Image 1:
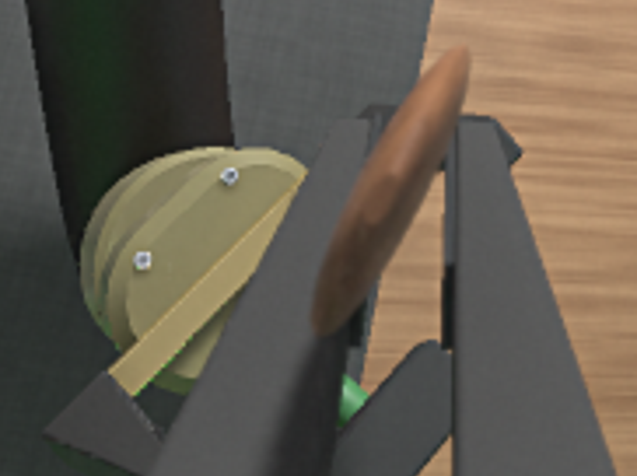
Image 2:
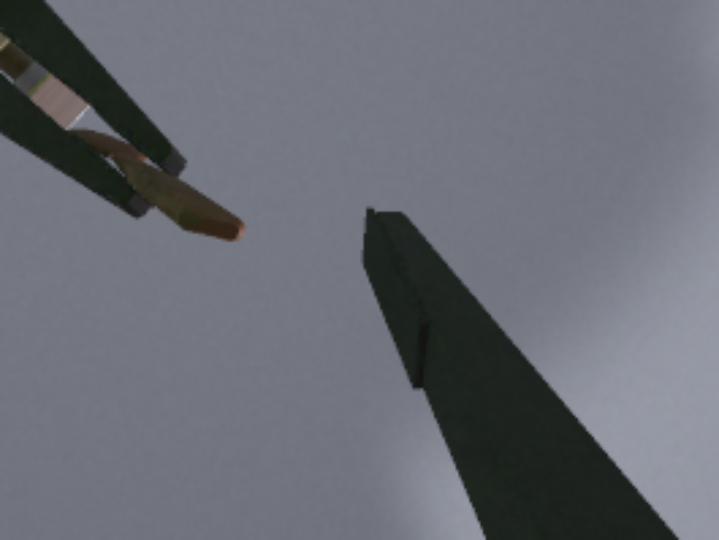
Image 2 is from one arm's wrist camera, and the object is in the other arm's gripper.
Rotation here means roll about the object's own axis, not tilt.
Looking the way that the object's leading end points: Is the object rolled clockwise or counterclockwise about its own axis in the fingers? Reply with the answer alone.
Clockwise
